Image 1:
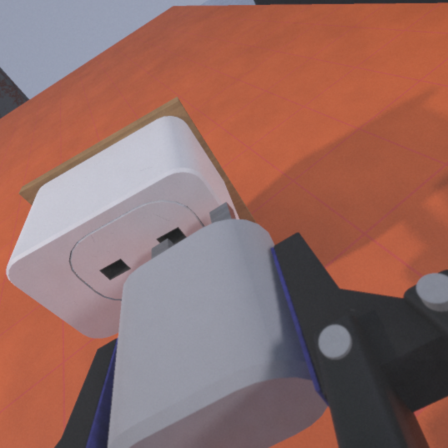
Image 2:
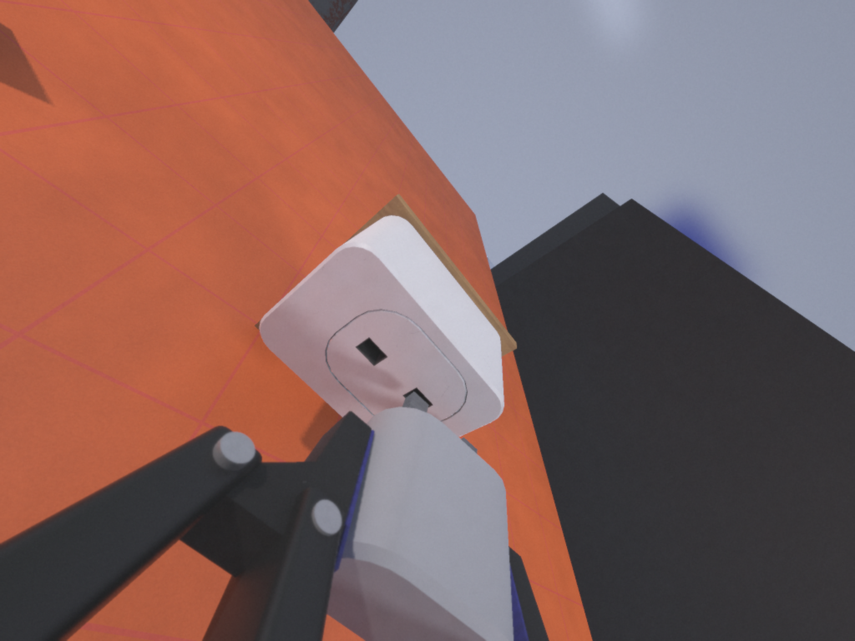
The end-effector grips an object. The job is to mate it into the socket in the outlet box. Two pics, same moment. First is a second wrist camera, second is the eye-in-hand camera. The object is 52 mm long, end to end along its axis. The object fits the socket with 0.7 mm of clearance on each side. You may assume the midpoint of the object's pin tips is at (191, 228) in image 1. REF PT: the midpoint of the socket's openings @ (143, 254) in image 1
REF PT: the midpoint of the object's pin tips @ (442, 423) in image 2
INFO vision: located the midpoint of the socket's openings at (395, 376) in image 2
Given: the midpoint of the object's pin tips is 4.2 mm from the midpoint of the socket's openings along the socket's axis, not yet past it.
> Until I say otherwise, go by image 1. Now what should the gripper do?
Tilt the object's tail end 3 degrees right, pivoting on its leading end. Twist it 6 degrees clockwise, as seen from its tail end. Shift the object 16.3 mm left and 11.9 mm to the far side. Then push it straight in.
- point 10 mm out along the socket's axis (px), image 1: (144, 279)
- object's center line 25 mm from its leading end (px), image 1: (202, 300)
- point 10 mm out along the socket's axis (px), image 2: (386, 397)
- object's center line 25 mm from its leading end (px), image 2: (429, 493)
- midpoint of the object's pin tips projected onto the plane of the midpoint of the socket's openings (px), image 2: (443, 413)
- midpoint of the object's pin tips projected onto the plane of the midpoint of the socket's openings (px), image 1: (189, 218)

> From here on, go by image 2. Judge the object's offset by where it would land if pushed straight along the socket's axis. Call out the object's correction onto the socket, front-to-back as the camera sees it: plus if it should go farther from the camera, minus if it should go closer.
-9.3 mm
